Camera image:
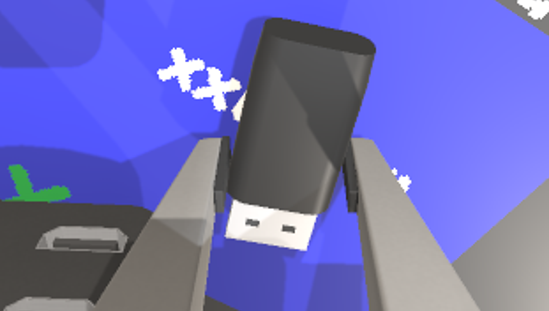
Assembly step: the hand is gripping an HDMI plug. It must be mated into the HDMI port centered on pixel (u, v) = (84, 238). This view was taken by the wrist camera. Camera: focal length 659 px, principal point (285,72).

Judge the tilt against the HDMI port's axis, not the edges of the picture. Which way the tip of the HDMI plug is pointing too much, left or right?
It points too much to the left.
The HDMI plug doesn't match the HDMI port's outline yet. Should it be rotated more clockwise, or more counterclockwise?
It should be rotated more clockwise.
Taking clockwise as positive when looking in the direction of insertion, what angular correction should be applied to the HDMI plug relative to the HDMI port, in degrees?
3°
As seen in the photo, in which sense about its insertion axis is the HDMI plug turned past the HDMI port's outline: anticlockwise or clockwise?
anticlockwise
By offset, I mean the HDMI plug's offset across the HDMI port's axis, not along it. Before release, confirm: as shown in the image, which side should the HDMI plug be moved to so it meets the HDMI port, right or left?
Left
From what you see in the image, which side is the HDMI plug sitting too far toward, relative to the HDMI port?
The right
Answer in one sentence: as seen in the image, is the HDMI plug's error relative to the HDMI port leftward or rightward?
Its error is rightward.
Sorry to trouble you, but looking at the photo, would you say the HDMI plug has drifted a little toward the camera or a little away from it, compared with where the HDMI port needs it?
toward
